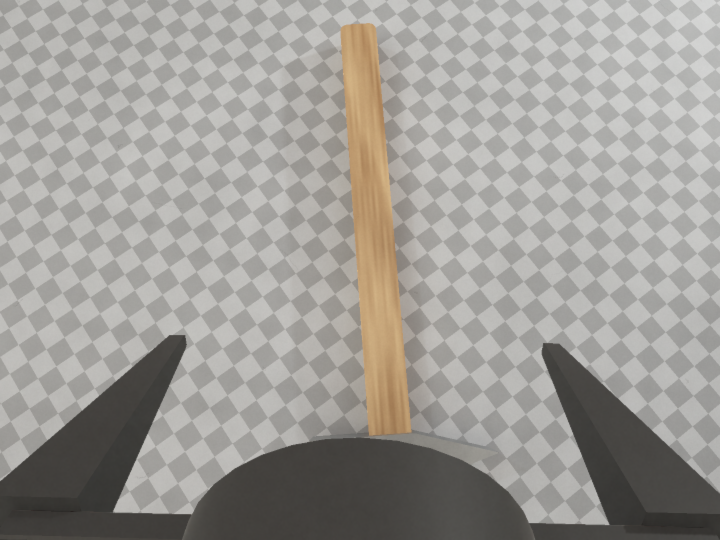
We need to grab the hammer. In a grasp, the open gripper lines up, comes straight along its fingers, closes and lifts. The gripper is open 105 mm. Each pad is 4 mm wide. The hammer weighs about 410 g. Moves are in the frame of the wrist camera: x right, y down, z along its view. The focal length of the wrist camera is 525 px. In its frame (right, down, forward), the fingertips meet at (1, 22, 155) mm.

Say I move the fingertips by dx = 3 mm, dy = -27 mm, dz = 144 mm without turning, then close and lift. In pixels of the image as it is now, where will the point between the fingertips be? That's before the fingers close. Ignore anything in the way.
(367, 260)

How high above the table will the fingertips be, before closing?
11 mm

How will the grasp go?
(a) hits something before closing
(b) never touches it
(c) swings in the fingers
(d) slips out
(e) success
c

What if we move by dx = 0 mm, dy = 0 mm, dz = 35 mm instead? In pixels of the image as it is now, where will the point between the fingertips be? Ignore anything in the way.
(363, 330)

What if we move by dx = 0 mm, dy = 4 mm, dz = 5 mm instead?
(363, 355)

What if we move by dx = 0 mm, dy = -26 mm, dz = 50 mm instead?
(362, 259)

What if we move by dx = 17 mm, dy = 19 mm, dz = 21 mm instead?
(414, 390)

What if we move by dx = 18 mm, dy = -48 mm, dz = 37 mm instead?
(412, 199)

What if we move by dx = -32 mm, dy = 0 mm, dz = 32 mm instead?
(272, 331)

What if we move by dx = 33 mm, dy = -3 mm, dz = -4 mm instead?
(478, 336)

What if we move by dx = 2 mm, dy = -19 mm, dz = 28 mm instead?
(367, 278)
